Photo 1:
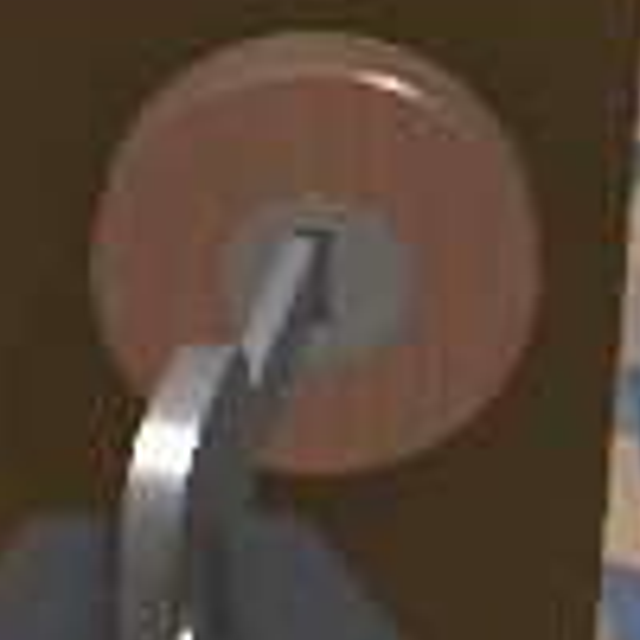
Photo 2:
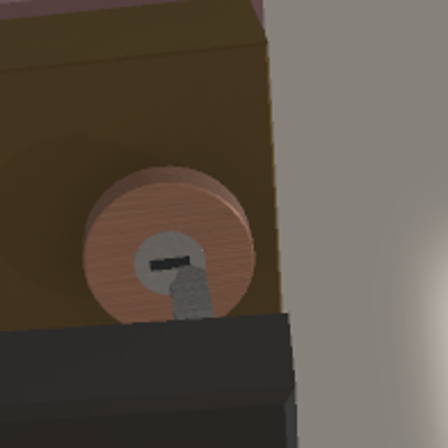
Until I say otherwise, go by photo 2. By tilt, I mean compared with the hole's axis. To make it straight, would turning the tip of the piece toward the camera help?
Yes

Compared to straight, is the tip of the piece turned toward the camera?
No

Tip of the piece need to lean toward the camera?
Yes

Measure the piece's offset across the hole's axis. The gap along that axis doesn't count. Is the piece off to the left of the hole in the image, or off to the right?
It's off to the right.
